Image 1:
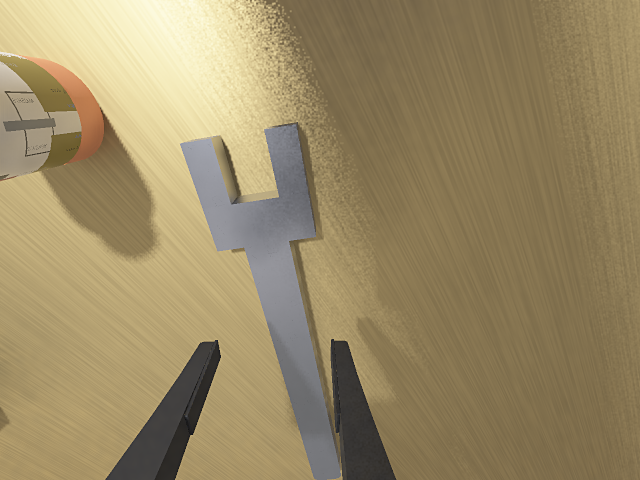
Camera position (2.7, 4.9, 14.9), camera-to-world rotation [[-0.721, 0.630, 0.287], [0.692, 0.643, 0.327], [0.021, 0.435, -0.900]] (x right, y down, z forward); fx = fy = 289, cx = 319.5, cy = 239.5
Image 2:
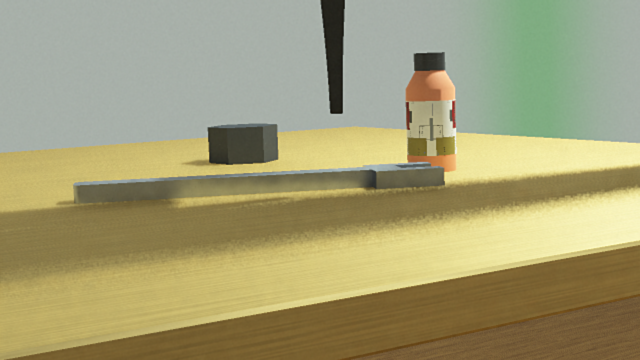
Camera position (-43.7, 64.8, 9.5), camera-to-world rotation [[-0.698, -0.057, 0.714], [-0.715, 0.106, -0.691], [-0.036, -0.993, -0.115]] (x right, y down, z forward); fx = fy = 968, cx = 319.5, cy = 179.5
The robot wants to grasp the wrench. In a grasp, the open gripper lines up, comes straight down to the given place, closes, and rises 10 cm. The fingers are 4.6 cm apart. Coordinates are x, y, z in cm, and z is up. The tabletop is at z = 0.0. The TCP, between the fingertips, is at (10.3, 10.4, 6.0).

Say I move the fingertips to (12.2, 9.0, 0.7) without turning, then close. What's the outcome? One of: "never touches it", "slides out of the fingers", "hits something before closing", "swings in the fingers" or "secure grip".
hits something before closing
